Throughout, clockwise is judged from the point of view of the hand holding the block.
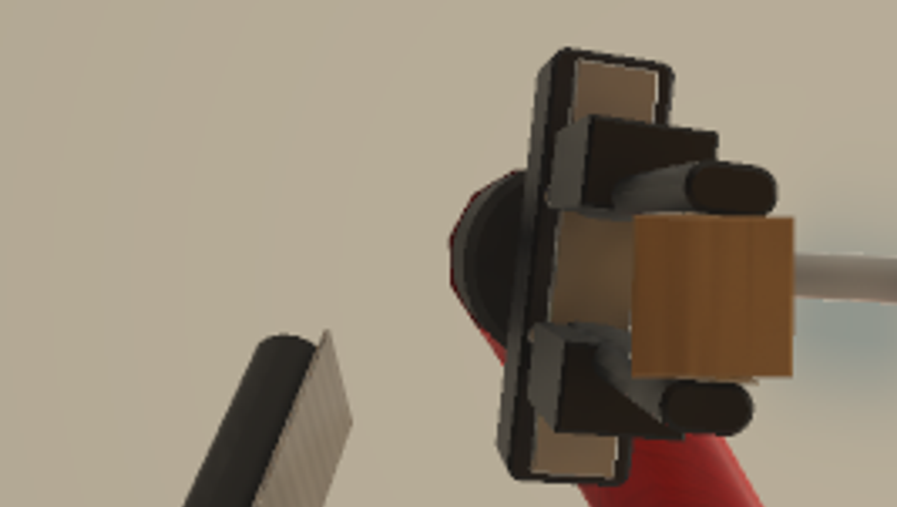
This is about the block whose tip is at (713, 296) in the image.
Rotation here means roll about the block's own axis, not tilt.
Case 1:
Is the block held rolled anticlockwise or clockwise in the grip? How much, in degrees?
6 degrees clockwise
